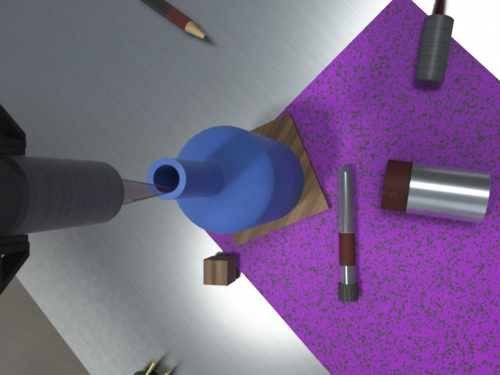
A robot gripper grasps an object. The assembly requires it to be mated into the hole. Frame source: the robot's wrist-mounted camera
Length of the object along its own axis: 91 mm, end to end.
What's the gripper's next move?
Shift the object 4.5 mm toward the top of the picture and 8.1 mm further from the camera. Then slide it straight in.

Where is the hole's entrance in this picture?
[166, 178]

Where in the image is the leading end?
[168, 190]

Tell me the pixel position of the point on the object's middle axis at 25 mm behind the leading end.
[136, 191]

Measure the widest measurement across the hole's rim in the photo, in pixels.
29

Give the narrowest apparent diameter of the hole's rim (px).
26

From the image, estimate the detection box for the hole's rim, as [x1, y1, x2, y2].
[153, 164, 179, 193]

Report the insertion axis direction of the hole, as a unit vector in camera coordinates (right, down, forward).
[0.28, -0.01, 0.96]

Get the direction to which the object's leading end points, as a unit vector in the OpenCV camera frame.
[0.28, -0.01, 0.96]

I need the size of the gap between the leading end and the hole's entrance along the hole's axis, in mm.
15.6

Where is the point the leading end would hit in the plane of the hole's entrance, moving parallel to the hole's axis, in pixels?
[184, 189]
